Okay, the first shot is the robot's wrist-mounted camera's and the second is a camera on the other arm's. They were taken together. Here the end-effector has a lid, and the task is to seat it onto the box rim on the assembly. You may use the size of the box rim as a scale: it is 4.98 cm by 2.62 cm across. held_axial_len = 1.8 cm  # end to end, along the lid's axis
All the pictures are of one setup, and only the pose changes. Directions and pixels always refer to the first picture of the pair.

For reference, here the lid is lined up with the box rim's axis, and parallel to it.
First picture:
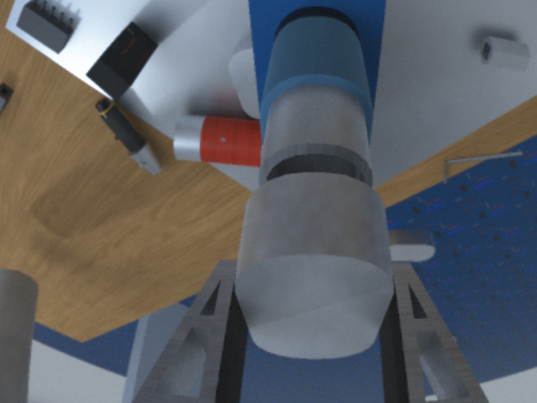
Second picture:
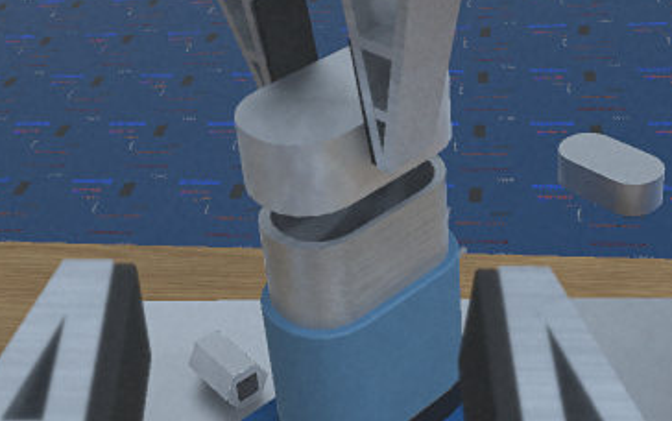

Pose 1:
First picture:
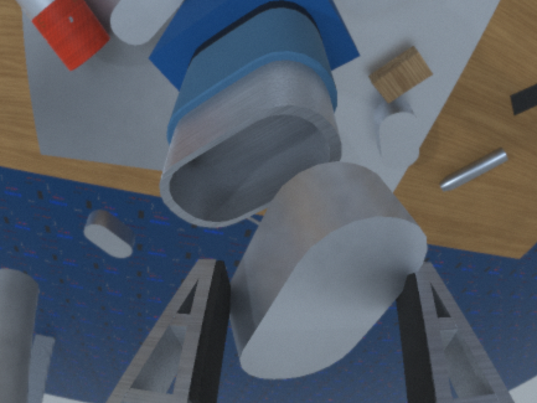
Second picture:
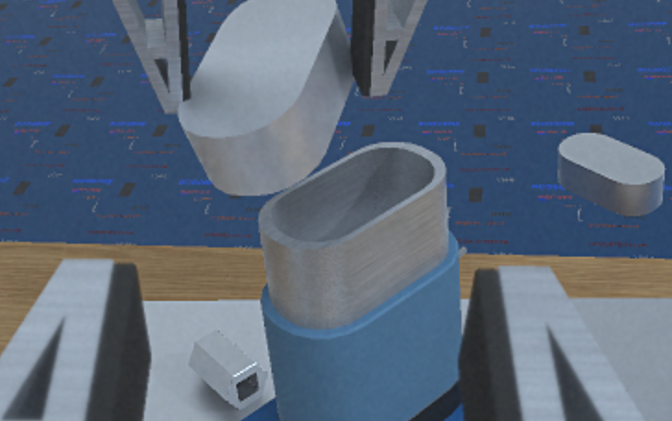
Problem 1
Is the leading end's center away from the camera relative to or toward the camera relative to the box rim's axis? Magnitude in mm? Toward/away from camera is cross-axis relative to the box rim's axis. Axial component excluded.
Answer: Away, 10.8 mm

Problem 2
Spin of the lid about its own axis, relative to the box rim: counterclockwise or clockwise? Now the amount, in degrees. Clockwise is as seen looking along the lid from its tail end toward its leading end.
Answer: Counterclockwise, 30°

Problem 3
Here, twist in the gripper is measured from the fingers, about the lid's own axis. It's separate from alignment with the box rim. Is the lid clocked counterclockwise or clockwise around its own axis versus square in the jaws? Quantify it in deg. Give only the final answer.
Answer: Clockwise, 28°

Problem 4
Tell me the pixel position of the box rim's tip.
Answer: (246, 174)

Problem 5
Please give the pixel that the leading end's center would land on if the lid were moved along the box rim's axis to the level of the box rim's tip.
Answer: (298, 202)

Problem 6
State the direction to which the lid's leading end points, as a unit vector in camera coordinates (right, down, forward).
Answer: [-0.31, -0.61, 0.73]

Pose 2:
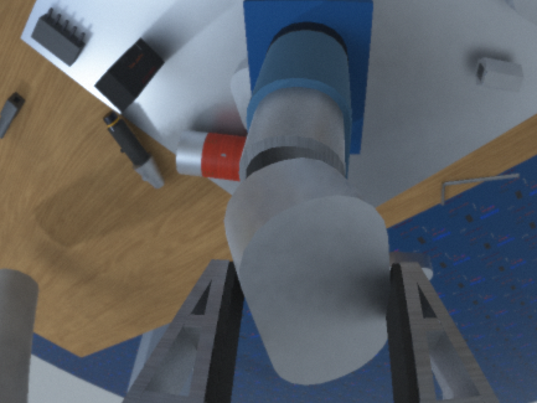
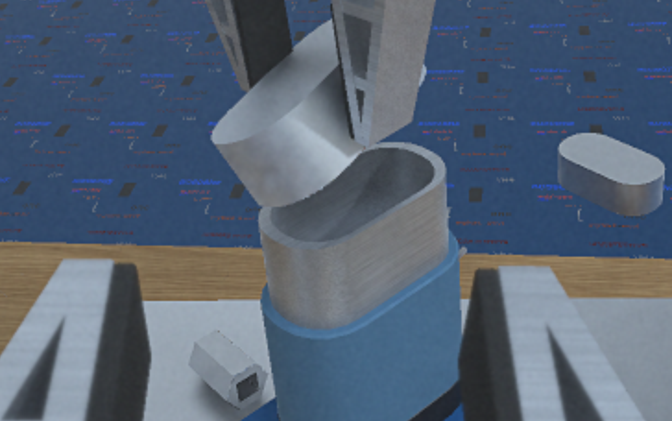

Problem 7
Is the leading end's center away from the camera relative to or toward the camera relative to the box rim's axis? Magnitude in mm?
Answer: Away, 0.4 mm

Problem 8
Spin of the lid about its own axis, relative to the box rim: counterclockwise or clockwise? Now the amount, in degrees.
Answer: Counterclockwise, 8°

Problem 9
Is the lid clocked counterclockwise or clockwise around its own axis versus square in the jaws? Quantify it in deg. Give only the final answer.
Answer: Counterclockwise, 10°

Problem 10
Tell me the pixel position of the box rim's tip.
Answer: (293, 212)

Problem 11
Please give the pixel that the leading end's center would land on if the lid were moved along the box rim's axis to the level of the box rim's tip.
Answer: (303, 214)

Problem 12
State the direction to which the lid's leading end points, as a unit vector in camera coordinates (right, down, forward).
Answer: [-0.32, -0.46, 0.82]

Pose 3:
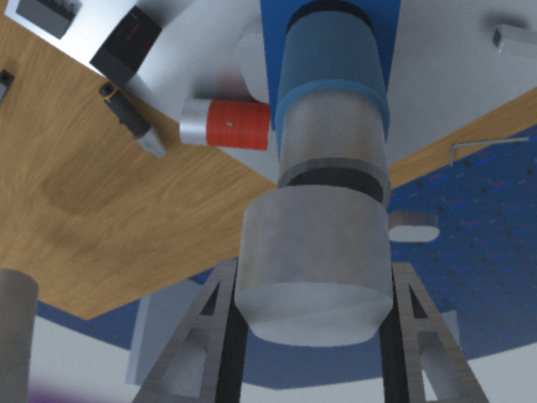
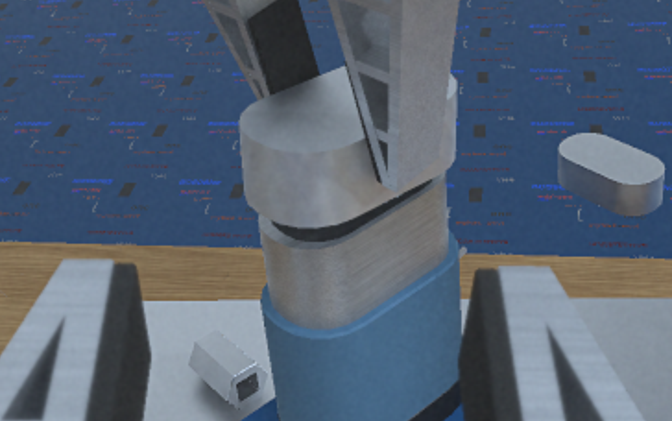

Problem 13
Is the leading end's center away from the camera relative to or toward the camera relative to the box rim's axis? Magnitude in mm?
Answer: Toward, 3.3 mm

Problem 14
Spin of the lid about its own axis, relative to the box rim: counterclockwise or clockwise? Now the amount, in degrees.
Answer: 0°

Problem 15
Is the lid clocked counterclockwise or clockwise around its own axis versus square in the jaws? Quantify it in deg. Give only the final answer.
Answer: 0°

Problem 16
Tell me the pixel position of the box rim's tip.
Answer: (331, 224)

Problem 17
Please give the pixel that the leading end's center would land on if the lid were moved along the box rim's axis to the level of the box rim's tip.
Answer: (315, 216)

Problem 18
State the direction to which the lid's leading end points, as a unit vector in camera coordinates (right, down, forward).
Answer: [0.03, -0.86, 0.51]
